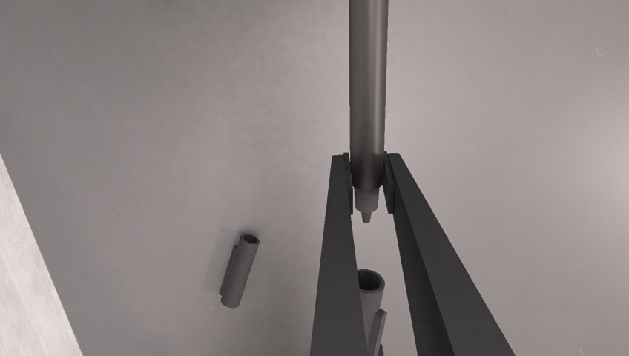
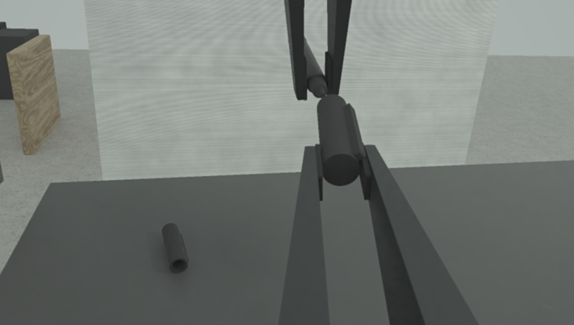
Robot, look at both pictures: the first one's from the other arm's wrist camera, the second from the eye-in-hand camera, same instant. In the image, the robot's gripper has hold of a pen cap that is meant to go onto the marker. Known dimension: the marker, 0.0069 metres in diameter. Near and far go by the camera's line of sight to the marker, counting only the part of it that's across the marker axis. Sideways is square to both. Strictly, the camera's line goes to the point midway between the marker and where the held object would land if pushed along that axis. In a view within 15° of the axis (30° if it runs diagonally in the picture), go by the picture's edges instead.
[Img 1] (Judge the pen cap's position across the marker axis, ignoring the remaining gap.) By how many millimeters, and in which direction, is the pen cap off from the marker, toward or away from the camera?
3.3 mm toward the camera
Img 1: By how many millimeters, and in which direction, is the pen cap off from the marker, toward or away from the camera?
3.3 mm toward the camera
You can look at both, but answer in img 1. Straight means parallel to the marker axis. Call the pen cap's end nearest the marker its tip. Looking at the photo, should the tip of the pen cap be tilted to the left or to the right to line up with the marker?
To the left.
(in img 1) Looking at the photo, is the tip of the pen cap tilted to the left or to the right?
To the right.
